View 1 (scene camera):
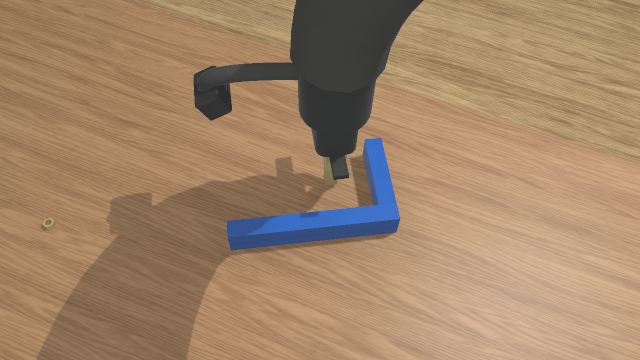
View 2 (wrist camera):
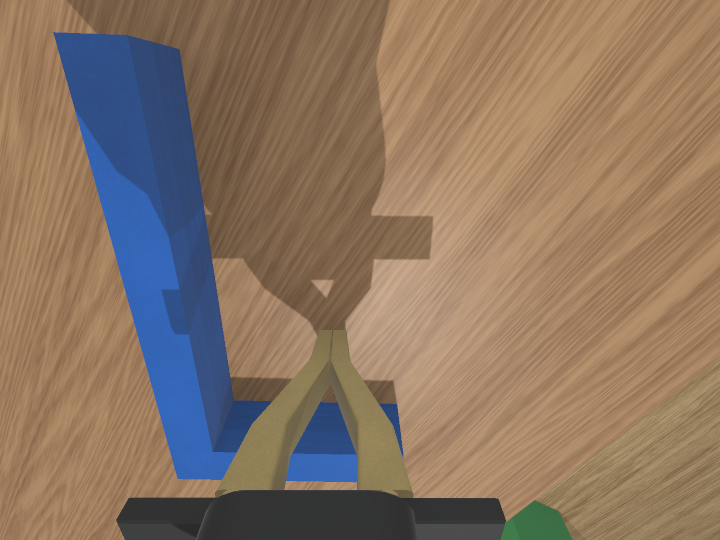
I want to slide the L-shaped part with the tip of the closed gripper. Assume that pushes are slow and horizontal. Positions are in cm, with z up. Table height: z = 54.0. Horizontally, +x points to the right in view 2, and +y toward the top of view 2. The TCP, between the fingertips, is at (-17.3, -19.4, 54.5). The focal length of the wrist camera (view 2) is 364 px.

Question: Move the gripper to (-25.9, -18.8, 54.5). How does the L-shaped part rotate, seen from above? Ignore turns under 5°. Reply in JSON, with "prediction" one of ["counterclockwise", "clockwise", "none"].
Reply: {"prediction": "none"}
